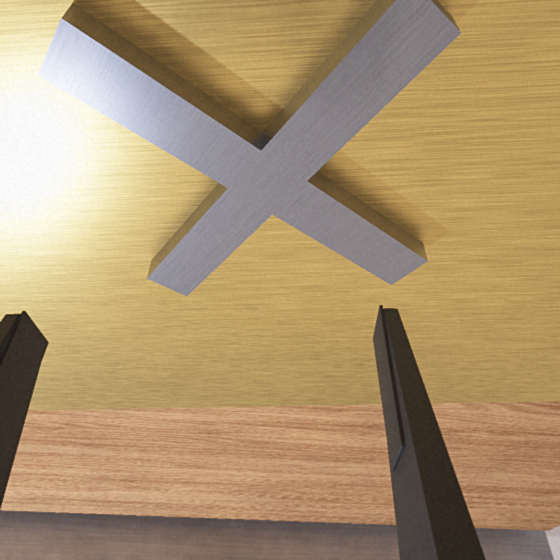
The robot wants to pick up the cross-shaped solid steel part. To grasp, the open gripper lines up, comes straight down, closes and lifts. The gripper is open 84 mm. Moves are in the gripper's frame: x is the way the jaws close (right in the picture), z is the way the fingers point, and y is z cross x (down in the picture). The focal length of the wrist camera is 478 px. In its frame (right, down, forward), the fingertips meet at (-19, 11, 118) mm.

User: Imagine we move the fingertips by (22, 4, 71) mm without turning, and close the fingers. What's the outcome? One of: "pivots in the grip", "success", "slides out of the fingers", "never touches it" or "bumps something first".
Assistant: success
